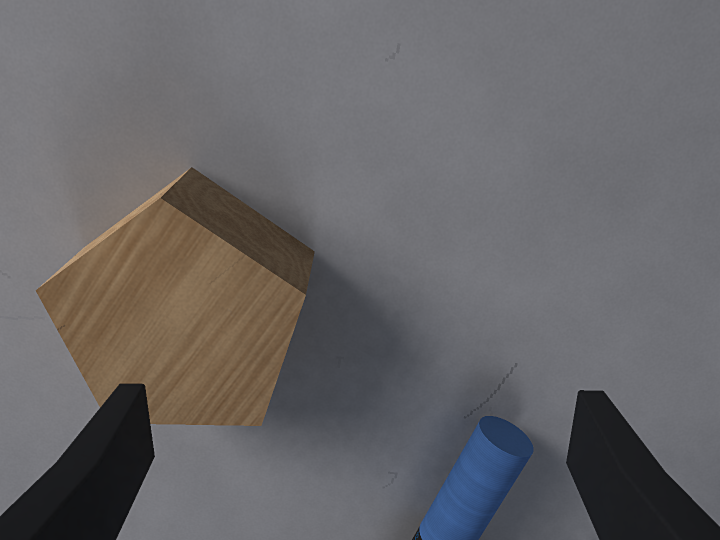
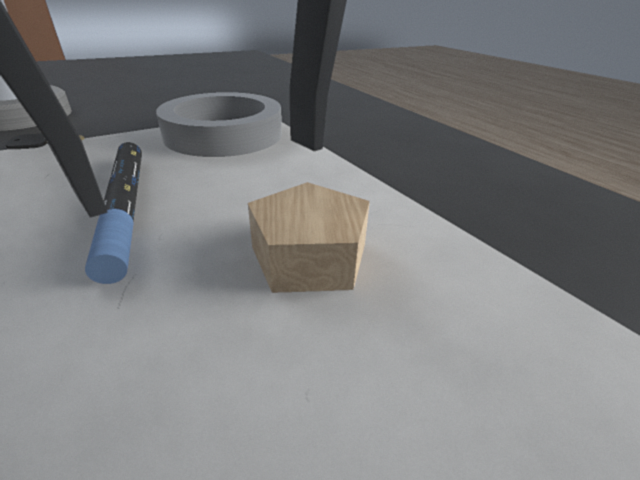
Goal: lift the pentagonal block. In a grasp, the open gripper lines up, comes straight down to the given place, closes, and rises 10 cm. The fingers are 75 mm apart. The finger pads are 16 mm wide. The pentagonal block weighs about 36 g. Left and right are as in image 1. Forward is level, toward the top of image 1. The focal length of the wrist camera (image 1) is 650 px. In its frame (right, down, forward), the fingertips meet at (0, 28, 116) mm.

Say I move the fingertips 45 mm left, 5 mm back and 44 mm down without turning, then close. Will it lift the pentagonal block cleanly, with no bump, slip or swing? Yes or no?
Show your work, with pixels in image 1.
Open fingertips: (23, 329) and (331, 334)
Their height above the table: 15 mm
Way in: clear.
The fingers overlap it by 11 mm from their tips.
Width at the pads: 53 mm
Once gripped, the pads press on it about 20° from head-on.
Weight: about 36 g
Center of mass: (189, 305), 6 mm horizontally from the middle of where it's gripped
The pads can hold that.
Answer: Yes
